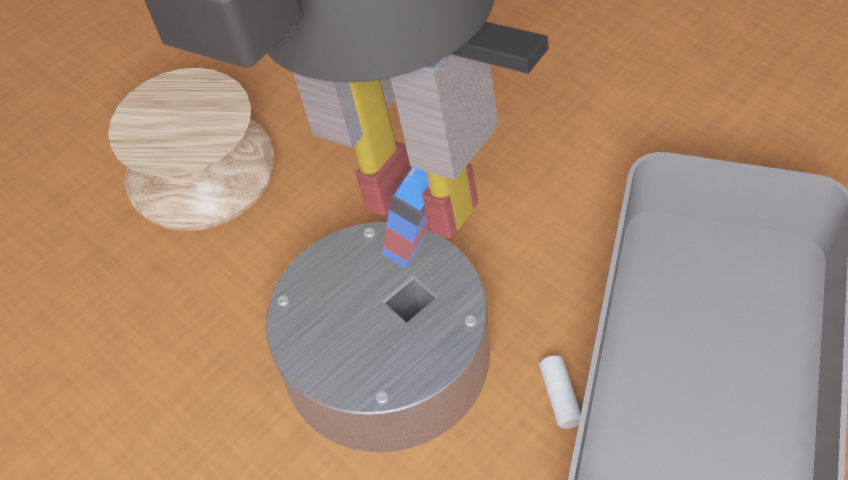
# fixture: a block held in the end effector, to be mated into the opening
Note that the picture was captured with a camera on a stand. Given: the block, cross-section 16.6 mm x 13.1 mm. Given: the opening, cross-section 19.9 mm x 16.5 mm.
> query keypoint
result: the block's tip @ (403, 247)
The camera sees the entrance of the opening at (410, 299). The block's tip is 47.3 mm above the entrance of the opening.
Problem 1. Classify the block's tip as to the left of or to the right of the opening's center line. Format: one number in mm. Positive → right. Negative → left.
1
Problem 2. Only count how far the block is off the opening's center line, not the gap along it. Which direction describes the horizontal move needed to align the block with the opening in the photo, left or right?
Left
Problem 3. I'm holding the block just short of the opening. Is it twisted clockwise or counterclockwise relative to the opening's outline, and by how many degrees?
Counterclockwise, 16 degrees.
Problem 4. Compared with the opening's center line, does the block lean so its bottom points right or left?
left
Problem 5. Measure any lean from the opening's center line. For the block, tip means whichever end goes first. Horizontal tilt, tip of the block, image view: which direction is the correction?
Right
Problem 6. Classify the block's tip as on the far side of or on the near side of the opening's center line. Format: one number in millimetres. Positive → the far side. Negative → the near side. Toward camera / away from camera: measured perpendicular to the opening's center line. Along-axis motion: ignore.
-1
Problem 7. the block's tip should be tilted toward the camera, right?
yes
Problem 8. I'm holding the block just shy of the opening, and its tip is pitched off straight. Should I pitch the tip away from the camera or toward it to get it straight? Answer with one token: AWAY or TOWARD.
TOWARD
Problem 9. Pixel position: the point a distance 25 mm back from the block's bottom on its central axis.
(406, 232)
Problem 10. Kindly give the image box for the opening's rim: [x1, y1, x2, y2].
[384, 277, 435, 321]
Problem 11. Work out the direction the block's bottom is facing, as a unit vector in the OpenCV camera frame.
[-0.08, 0.28, 0.96]
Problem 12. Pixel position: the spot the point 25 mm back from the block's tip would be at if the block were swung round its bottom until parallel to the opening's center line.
(397, 216)
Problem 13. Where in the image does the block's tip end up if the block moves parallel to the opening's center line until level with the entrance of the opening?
(412, 299)
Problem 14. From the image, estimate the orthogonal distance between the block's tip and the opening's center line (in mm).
1
